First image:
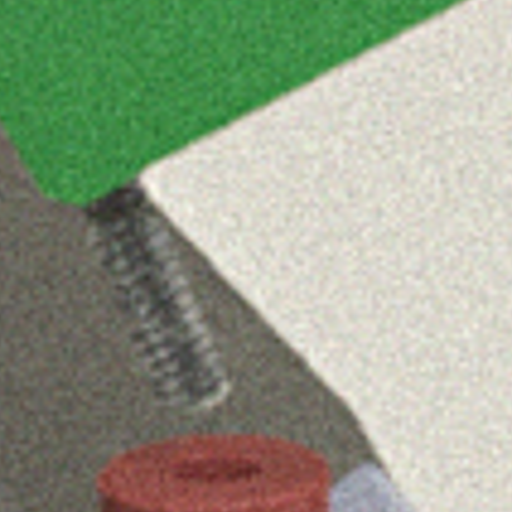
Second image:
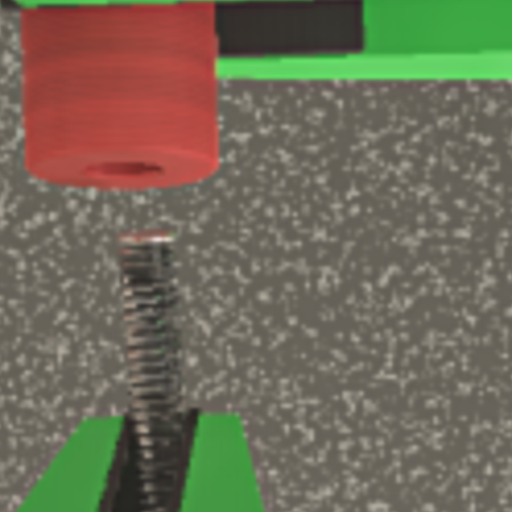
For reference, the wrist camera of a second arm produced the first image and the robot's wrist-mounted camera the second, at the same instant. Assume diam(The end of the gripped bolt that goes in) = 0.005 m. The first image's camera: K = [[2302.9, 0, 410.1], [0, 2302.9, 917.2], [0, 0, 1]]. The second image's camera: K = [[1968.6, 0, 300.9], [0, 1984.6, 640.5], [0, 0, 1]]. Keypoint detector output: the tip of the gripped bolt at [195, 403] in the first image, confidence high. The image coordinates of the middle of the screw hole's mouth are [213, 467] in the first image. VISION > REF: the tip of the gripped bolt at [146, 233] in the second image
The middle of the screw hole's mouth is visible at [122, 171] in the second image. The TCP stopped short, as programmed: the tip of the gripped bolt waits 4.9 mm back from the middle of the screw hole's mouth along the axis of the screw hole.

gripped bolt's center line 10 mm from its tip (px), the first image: [136, 257]
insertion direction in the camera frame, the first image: [0.02, 0.87, 0.49]
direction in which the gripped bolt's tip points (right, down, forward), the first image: [0.33, 0.82, 0.48]
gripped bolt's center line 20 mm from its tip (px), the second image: [162, 474]
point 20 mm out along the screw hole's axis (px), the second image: [128, 422]
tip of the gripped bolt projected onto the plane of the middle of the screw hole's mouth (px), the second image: [144, 172]
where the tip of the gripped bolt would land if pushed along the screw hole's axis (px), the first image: [200, 476]
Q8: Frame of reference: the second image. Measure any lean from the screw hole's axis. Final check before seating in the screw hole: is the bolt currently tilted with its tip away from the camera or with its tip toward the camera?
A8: It is tilted with its tip 18.0° toward the camera.
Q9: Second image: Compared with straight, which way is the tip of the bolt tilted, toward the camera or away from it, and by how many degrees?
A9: Toward the camera, 18.0°
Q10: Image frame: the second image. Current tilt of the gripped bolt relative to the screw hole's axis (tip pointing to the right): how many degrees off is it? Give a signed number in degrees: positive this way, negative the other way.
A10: -2.5
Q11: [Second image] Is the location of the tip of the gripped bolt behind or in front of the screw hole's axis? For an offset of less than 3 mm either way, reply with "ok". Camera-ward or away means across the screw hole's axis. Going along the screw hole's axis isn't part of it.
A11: ok
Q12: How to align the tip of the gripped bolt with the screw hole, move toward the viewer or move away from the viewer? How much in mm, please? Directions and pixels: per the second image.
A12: toward, 0.6 mm
